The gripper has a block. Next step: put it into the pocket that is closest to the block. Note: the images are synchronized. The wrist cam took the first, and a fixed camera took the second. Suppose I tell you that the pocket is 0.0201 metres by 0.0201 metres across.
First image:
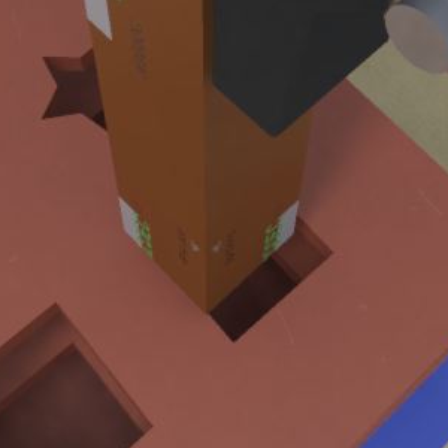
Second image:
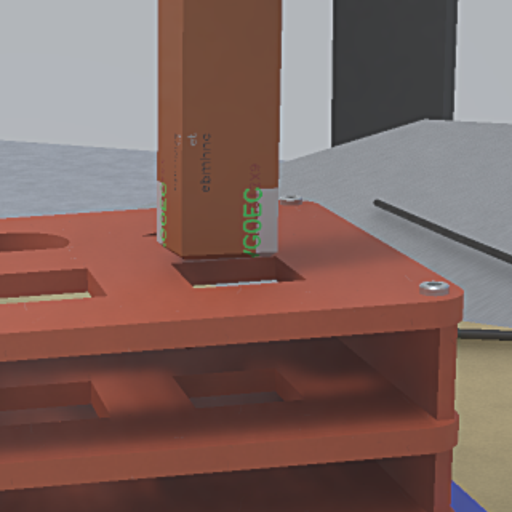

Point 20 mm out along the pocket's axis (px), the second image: (236, 160)
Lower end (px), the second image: (215, 251)
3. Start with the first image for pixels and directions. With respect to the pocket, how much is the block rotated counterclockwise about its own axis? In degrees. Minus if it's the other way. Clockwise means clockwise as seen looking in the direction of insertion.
2
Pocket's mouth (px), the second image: (236, 271)
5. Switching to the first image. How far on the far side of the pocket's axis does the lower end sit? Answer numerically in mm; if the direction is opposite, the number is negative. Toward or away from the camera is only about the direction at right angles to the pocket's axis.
0.4
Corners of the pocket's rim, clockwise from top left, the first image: (144, 239), (244, 159), (334, 252), (233, 343)
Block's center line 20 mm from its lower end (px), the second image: (216, 140)
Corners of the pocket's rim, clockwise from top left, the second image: (170, 263), (275, 256), (307, 280), (194, 288)
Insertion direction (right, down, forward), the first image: [-0.02, 0.55, 0.83]
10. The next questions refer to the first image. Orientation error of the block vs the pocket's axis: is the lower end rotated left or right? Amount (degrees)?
1° right
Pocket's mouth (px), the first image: (239, 246)
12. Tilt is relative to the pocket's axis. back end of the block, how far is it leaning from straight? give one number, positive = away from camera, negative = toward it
+3°
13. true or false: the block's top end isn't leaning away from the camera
false
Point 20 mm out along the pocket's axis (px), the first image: (244, 193)
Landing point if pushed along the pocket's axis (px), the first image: (208, 242)
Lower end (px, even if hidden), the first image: (208, 234)
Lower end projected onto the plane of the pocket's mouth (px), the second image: (215, 268)
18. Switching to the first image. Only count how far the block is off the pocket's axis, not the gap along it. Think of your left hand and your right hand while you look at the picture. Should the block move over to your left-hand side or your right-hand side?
It should move over to the right-hand side.
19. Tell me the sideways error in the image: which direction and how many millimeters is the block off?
Left, 4.6 mm
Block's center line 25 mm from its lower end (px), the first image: (208, 152)
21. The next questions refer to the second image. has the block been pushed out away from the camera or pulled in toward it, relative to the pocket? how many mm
pushed out away from the camera, 2.6 mm
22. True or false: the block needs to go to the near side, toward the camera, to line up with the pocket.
True
